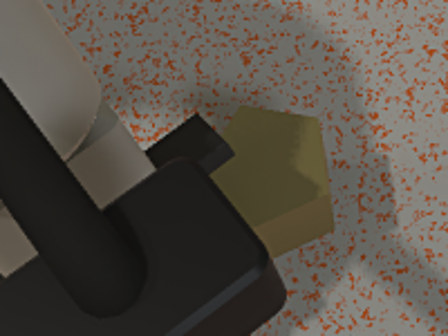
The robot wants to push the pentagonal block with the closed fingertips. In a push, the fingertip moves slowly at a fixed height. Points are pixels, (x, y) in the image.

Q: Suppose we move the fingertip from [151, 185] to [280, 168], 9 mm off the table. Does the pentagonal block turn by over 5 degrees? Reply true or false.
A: true
